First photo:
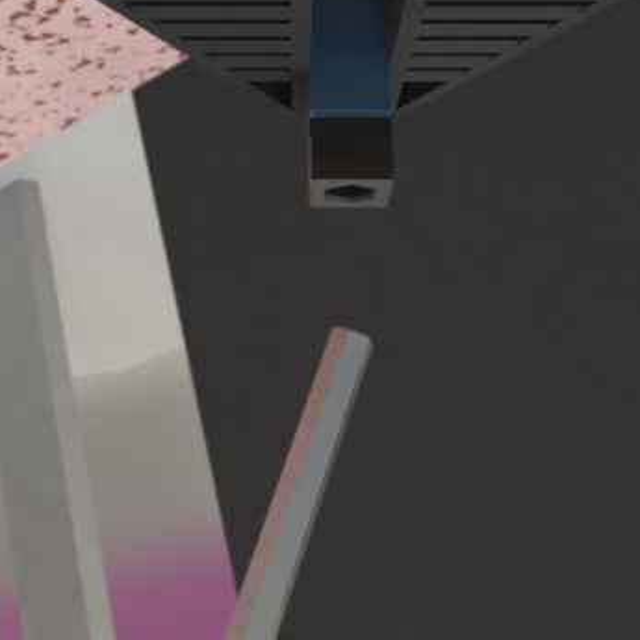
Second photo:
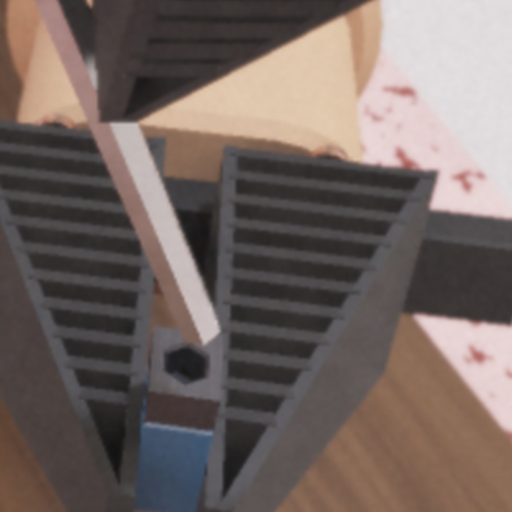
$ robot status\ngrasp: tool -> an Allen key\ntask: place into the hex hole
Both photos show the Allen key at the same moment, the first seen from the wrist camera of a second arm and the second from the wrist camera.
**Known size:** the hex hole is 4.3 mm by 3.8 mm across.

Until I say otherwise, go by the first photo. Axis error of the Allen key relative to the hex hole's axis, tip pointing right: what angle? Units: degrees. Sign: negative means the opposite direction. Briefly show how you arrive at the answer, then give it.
Tip at (353,334)
20 mm back along its center line: (270,578)
If it were straight, that would be at (359,596)
The difference has a component of 89.1 px left
At about 12.9 px/mm, that's 89.1 / 12.9 = 6.9 mm
Its rear end leans asin(6.9 / 20) = 20° that way, so its tip points right
Final answer: 20
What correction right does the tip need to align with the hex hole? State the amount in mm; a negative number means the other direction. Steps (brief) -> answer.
Tip at (353,334), hex hole at (349,194)
Gap along the axis ≈ 11.2 mm
Pushed straight in, it lands at (350,207)
Its miss has a component of 0.6 px right
Scale that way ≈ 11.41 px/mm
Offset = 0.6 / 11.41 = 0.1 mm
Final answer: -0.1
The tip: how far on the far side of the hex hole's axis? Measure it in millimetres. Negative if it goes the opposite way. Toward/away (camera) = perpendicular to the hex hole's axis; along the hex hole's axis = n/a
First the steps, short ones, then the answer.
The first photo: tip at (353,334), hex hole at (349,194)
The second photo: tip at (200,329), hex hole at (186,362)
Let g be the gap along the axis, d the offset away from the first photo's camera, and s the offset to the right in the first photo
s ≈ 0.1 mm
In the first photo it looks 11.9 mm out along the axis: 0.95 g + 0.31 d = 11.9
In the second photo it looks 3.2 mm out along the axis: 0.56 g - 0.82 d + 0.13 s = 3.2
Solving: g = 11.3 mm, d = 3.8 mm
Final answer: 3.8
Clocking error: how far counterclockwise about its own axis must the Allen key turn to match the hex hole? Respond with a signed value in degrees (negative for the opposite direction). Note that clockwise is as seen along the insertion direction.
-14
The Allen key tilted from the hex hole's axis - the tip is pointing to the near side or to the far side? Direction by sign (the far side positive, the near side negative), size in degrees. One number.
0
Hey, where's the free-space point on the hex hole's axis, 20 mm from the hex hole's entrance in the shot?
(355,438)
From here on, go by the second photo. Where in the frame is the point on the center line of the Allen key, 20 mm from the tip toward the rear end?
(141,189)
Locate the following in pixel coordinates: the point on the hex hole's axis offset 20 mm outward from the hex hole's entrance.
(210,235)
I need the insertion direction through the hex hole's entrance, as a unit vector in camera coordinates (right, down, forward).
[0.00, 0.72, 0.70]
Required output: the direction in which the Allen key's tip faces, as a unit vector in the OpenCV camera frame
[0.34, 0.69, 0.63]
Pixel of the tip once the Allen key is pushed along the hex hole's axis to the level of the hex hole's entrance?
(187,397)
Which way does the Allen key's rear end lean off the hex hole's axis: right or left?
Left
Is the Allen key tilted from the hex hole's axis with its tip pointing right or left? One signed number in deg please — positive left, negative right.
-20
